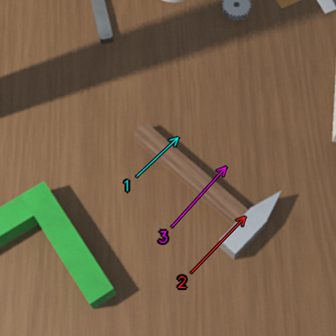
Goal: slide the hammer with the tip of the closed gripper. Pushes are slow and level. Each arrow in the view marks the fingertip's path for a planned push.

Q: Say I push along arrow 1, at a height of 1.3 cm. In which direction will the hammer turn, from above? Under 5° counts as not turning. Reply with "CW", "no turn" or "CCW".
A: CW
